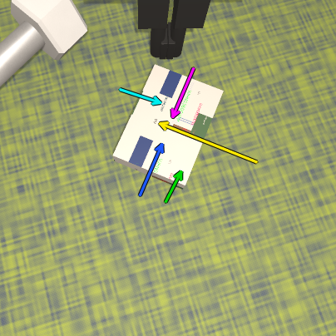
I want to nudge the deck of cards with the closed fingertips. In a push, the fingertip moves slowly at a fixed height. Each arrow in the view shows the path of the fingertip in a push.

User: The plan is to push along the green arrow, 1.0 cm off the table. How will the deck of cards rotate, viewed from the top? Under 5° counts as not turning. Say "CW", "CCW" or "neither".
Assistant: CCW
